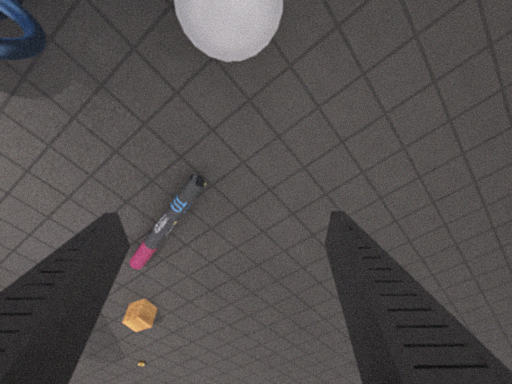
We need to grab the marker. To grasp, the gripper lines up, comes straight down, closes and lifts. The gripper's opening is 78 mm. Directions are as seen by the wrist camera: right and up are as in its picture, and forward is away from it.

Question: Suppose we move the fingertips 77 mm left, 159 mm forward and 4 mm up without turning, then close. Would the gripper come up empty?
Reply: No.
